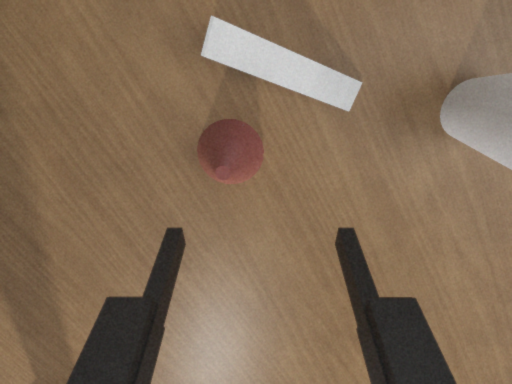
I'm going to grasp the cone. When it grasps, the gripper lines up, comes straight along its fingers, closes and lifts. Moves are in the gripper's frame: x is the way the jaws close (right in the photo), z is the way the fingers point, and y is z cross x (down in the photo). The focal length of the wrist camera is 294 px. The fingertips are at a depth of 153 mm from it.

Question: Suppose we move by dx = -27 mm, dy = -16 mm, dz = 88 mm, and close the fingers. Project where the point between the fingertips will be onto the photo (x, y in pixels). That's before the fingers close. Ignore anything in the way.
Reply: (222, 133)

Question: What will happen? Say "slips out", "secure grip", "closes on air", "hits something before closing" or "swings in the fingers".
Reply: closes on air

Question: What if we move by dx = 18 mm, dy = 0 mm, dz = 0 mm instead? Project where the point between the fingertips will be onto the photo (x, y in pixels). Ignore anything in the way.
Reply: (293, 235)
